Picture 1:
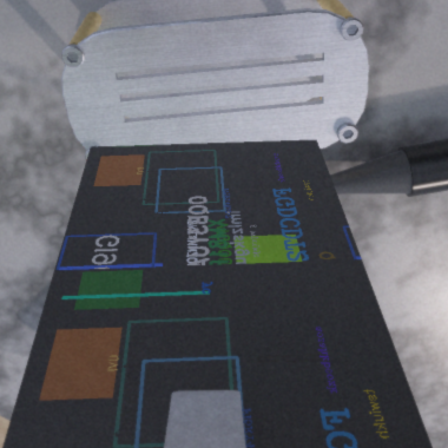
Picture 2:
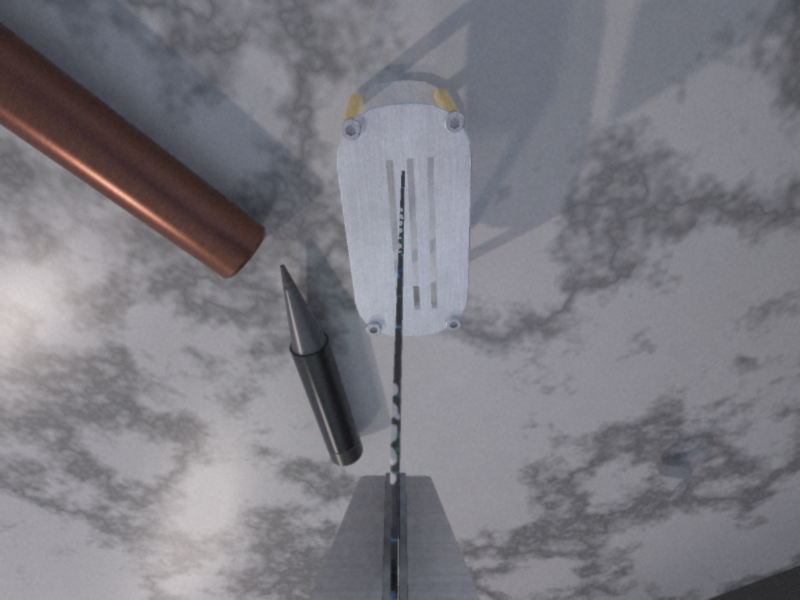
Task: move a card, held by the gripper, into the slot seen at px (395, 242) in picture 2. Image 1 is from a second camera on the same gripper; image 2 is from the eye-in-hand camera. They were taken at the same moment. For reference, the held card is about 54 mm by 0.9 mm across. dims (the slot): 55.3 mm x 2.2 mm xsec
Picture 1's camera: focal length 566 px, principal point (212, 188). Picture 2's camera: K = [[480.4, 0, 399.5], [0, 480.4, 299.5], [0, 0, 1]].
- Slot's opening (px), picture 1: (223, 109)
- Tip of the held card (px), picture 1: (203, 144)
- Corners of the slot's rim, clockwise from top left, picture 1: (123, 115), (322, 96), (322, 103), (125, 122)
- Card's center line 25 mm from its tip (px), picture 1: (206, 205)
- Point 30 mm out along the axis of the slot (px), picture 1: (229, 161)
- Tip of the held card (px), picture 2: (402, 263)
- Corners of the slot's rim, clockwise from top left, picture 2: (385, 160), (393, 160), (403, 310), (397, 310)
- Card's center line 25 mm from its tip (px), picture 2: (400, 316)
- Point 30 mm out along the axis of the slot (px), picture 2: (397, 293)
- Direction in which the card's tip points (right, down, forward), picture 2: [0.02, -0.57, 0.82]
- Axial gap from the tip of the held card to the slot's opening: 23.2 mm
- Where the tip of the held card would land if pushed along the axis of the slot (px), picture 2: (399, 227)
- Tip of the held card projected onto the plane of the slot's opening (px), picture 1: (202, 105)
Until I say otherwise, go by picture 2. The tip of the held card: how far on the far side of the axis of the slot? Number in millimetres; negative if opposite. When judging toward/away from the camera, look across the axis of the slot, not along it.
-5.6
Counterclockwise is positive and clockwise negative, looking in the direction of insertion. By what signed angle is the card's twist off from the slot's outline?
-4°
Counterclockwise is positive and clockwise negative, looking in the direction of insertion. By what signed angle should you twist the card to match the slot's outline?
+4°
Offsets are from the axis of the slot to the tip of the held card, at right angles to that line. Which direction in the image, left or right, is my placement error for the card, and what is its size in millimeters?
Right, 1.6 mm
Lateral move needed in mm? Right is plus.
-1.6 mm
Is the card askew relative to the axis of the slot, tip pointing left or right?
Right
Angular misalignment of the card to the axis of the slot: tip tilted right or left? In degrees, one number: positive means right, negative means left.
3
